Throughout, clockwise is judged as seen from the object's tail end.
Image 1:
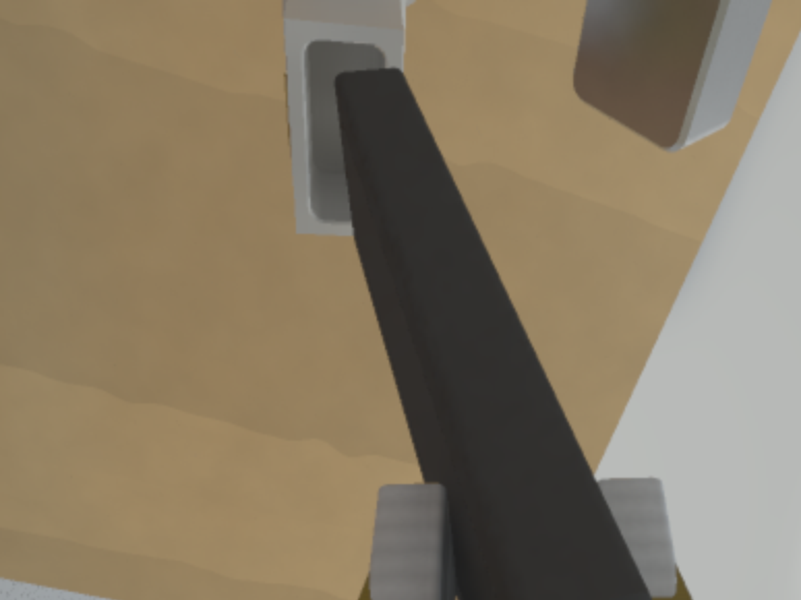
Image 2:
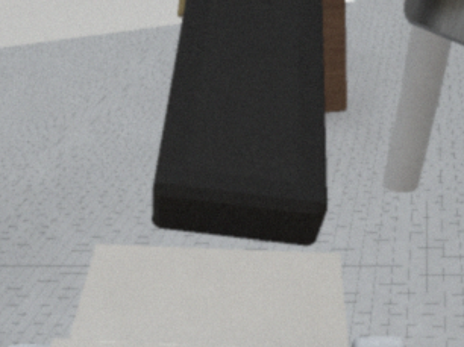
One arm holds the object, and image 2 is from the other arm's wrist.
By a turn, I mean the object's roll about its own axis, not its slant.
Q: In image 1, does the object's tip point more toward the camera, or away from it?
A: away
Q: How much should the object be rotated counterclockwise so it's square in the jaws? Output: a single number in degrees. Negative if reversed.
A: 3
